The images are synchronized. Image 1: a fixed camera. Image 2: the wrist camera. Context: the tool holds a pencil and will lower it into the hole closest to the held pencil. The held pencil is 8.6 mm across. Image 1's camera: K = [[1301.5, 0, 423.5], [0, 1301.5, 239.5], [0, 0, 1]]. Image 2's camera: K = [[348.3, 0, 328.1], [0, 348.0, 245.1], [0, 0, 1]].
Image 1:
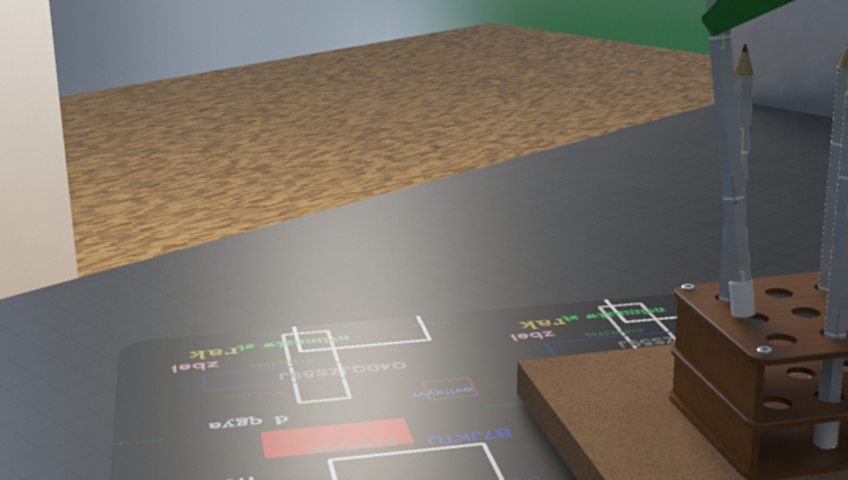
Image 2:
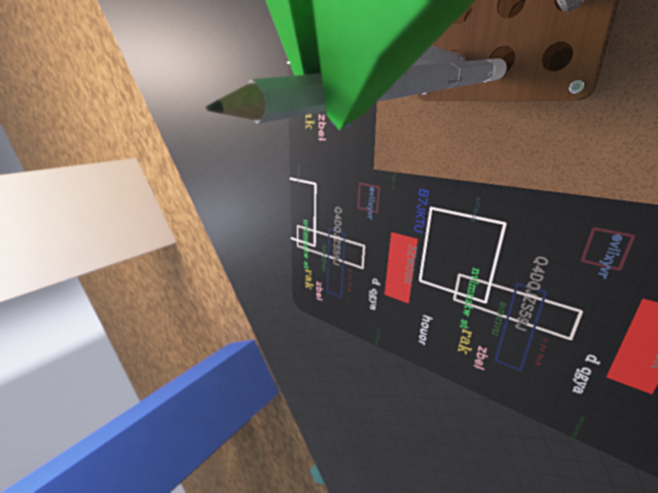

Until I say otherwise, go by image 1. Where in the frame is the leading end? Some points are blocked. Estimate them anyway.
(743, 316)
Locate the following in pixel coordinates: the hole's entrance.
(754, 317)
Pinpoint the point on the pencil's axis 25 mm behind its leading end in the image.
(738, 250)
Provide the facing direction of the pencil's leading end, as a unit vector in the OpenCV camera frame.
[0.13, 0.97, 0.22]
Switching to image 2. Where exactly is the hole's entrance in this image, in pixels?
(501, 59)
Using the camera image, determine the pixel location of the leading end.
(496, 69)
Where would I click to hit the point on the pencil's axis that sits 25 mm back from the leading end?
(473, 72)
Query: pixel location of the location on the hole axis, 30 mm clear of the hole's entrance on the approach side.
(483, 53)
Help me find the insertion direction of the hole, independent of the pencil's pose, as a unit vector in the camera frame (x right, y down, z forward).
[0.59, -0.32, 0.74]
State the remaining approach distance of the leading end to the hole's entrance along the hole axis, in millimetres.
0.7 mm
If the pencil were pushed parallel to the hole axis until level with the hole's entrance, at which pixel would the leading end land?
(497, 69)
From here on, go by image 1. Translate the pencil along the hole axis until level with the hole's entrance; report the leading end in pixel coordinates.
(743, 317)
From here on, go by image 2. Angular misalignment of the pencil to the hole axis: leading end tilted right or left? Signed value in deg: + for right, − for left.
7
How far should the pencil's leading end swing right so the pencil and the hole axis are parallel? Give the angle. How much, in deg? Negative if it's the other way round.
-7
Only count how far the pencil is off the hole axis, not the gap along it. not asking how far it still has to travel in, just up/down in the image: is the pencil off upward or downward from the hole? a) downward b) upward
a
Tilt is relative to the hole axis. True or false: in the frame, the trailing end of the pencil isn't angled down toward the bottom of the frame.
False
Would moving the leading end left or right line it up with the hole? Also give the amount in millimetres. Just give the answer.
1.1 mm right
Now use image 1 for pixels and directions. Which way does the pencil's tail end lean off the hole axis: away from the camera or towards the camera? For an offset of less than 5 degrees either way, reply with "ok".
ok
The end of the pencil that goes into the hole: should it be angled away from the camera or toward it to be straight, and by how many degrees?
Away from the camera, 4°
